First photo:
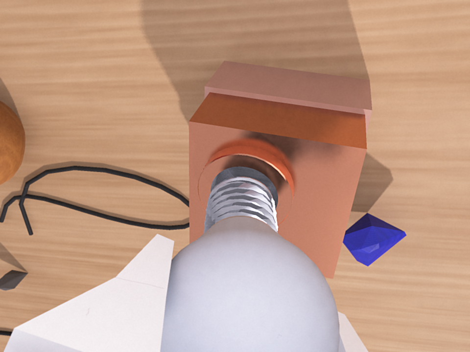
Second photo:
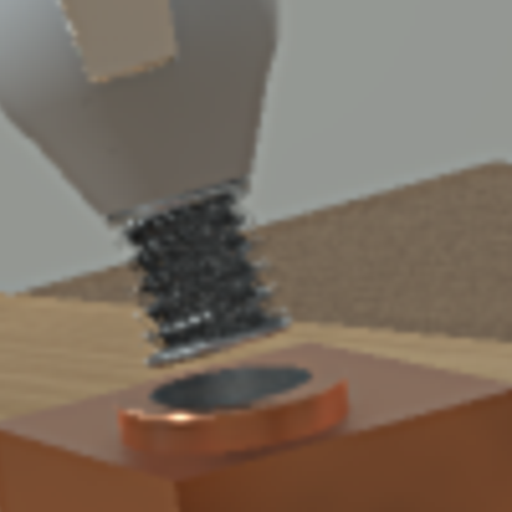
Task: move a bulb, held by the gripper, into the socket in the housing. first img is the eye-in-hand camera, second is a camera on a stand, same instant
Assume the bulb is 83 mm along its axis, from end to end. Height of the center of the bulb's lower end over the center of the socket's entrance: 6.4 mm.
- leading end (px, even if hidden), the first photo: (240, 203)
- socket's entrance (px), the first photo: (243, 195)
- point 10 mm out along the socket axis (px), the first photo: (238, 211)
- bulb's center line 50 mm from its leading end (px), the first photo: (241, 304)
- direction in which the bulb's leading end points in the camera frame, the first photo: [0.01, -0.52, 0.86]
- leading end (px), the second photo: (220, 349)
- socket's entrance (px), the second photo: (230, 385)
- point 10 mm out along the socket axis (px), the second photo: (222, 326)
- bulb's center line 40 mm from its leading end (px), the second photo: (153, 115)
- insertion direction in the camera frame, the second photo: [0.13, 0.99, 0.08]
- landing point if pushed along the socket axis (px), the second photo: (225, 386)
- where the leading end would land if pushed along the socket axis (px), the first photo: (244, 194)
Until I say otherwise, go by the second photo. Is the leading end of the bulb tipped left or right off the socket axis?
right
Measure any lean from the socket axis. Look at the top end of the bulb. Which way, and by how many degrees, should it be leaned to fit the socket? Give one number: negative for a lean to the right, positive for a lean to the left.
-8°
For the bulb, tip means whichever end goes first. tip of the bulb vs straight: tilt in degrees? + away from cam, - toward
-9°
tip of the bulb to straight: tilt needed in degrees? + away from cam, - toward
+9°
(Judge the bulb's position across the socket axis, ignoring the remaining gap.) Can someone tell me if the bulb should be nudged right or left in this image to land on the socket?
It should be nudged right.
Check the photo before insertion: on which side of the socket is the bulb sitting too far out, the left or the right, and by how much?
The left, 0.9 mm
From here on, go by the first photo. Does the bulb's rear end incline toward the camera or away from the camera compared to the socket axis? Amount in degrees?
toward, 6 degrees
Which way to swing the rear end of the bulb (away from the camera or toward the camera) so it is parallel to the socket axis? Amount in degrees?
away, 6 degrees
